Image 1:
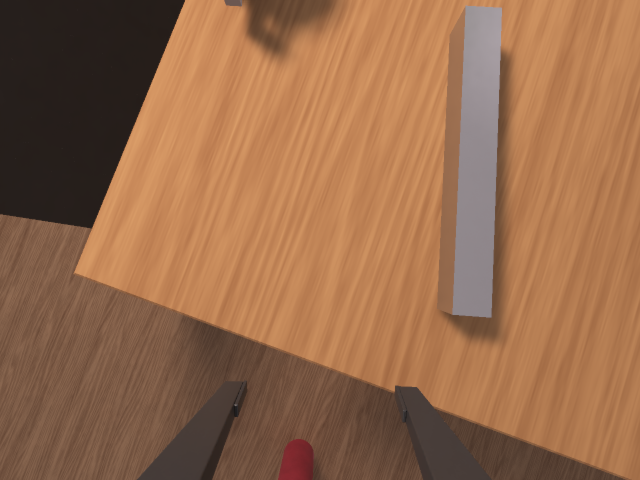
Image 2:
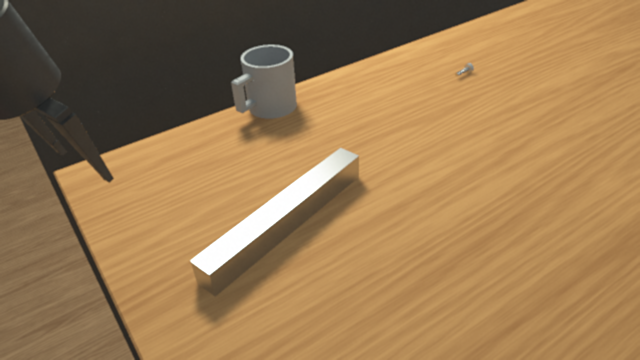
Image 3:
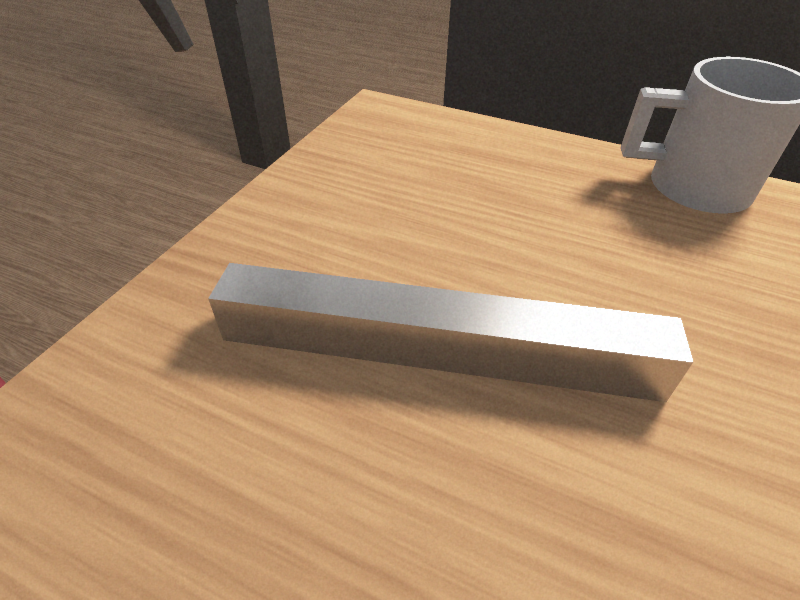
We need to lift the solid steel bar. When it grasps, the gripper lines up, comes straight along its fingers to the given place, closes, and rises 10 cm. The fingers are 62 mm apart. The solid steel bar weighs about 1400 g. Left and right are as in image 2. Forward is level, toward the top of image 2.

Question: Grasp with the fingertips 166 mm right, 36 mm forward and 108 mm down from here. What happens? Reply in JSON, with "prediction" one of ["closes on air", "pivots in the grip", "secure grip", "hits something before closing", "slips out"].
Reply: {"prediction": "secure grip"}
